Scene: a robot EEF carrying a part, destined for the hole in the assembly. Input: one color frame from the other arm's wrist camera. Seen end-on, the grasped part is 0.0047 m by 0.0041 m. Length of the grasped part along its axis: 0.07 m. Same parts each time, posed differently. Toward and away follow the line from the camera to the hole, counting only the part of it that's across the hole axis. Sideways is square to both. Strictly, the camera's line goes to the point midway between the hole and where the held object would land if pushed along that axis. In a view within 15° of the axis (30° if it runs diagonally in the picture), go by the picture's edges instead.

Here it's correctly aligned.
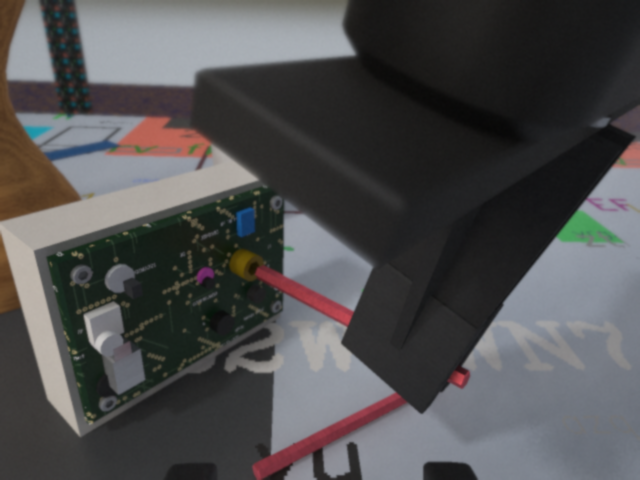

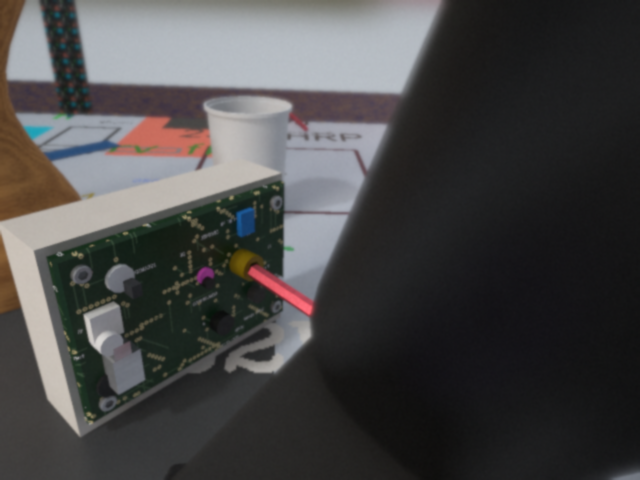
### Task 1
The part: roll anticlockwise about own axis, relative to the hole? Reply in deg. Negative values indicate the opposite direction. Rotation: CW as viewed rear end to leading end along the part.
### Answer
-2.3
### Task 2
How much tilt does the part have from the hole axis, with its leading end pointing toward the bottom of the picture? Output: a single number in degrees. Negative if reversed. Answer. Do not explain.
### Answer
-4.8
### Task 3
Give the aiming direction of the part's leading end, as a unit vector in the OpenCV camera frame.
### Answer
[-0.78, -0.45, 0.45]
